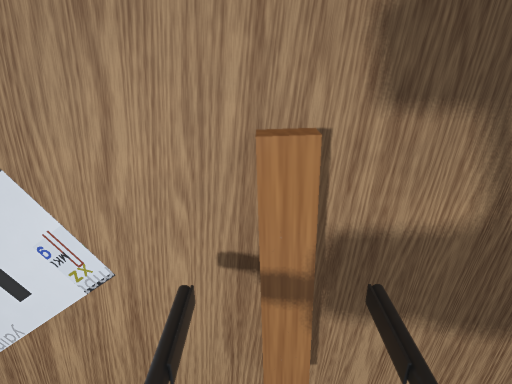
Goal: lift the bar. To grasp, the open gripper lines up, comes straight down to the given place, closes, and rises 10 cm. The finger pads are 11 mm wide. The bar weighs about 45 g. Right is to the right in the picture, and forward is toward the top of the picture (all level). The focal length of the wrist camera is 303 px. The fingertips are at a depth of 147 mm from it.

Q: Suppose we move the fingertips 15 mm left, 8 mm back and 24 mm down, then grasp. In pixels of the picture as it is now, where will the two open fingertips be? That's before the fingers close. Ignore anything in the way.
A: [177, 274] and [323, 273]

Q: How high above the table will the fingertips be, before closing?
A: 7 mm

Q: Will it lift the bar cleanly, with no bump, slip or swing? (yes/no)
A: yes
